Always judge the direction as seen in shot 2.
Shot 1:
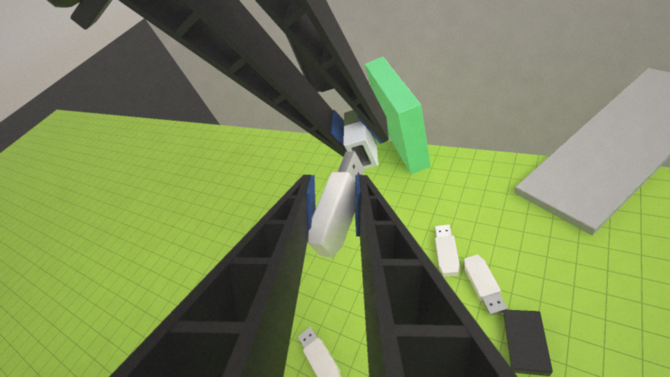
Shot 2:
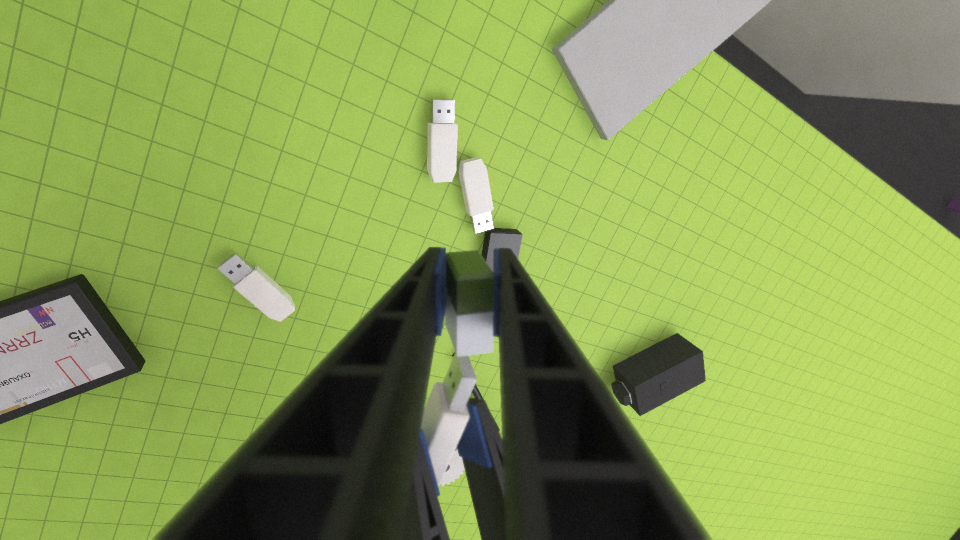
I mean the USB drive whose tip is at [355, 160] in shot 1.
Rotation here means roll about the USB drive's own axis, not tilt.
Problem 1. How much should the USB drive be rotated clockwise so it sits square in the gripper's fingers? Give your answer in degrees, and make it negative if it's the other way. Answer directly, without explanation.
-24
